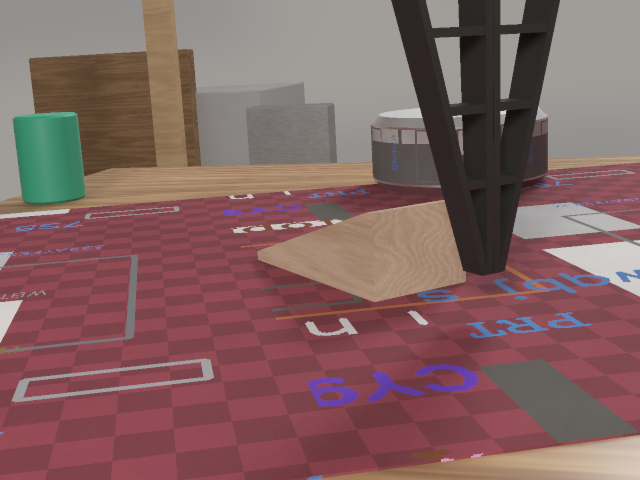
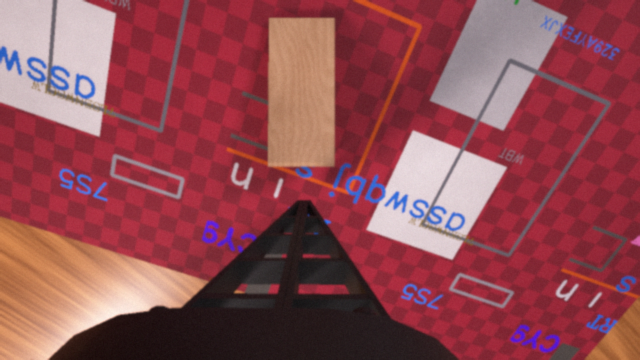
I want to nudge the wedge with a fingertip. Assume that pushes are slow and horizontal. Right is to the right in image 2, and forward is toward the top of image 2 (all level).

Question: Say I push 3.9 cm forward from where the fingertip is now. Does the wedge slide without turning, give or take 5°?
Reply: Yes.
